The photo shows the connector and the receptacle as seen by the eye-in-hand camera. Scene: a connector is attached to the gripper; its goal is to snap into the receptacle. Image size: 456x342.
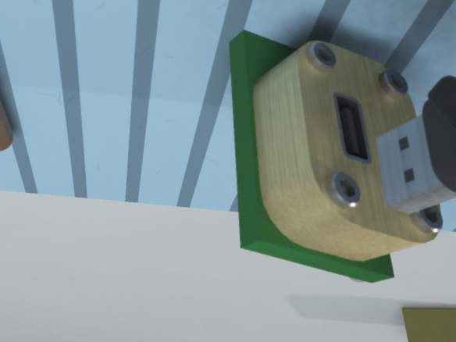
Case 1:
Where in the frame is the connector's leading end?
(391, 175)

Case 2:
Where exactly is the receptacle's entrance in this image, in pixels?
(351, 127)

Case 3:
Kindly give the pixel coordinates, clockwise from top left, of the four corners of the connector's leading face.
(374, 137), (398, 144), (409, 214), (384, 207)

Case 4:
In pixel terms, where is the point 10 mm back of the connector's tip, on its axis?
(442, 153)

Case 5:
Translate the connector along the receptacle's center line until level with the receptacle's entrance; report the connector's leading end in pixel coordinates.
(343, 195)

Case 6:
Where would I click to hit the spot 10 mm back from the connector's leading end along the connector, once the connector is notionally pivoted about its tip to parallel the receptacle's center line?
(446, 152)

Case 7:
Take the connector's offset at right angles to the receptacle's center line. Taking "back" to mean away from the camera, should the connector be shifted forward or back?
back

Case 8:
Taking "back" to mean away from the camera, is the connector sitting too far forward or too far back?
too far forward

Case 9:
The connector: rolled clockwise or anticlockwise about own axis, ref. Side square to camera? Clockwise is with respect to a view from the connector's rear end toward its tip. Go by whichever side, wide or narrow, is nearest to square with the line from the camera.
clockwise

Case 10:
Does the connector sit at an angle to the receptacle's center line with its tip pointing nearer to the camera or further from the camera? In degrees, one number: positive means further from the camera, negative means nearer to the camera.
+6
